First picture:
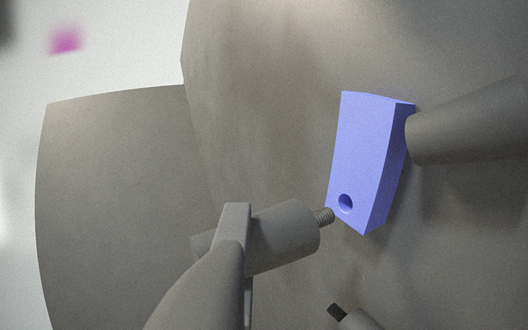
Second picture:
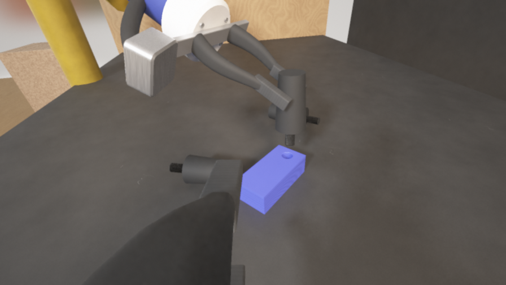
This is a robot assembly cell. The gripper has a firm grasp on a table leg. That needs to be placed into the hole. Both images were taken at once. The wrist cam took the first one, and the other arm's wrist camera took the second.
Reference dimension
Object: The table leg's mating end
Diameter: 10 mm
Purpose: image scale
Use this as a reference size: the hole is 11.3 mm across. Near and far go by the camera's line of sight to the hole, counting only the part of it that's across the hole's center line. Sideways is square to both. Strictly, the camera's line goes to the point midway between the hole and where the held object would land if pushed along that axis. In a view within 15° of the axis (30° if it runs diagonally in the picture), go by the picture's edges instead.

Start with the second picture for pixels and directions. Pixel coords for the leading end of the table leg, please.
(289, 144)
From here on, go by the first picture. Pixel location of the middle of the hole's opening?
(345, 203)
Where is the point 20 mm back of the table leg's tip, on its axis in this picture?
(300, 226)
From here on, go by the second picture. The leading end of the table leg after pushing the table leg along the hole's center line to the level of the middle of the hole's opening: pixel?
(289, 153)
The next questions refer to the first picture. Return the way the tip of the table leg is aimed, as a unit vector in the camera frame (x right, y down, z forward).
[0.87, -0.19, 0.46]
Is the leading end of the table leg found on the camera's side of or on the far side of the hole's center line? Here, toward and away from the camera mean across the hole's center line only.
Far side
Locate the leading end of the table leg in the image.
(329, 214)
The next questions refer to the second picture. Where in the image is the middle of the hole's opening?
(287, 155)
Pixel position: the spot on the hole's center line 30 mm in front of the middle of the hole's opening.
(288, 130)
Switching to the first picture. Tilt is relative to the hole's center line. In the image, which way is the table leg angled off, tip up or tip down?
Tip up
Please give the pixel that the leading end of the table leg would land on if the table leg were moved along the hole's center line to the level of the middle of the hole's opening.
(343, 209)
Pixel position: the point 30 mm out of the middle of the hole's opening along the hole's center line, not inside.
(304, 218)
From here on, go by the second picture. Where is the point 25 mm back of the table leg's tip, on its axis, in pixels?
(290, 122)
